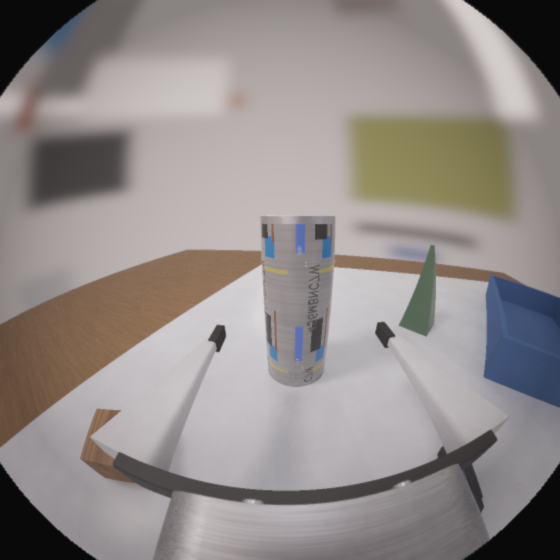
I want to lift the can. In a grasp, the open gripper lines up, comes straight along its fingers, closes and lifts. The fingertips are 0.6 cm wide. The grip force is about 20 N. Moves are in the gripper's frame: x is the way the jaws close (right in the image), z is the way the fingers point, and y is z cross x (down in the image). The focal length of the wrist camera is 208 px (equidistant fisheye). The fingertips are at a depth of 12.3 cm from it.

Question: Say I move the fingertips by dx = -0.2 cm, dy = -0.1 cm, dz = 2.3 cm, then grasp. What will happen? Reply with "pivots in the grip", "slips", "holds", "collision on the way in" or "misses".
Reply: slips

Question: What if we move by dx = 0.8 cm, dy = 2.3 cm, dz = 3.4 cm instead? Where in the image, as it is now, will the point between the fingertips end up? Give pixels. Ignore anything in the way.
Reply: [308, 332]

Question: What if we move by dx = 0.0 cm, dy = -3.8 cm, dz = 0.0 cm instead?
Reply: [304, 270]

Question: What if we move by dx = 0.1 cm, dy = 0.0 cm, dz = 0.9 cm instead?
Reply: [304, 324]

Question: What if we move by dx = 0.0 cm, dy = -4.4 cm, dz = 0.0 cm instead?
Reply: [304, 259]

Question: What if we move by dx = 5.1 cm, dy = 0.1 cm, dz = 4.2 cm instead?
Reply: [359, 302]

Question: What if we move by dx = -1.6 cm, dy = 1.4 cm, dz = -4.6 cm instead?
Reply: [274, 407]

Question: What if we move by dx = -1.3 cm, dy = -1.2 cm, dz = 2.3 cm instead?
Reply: [281, 298]

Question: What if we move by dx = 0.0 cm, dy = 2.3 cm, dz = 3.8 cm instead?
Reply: [298, 330]
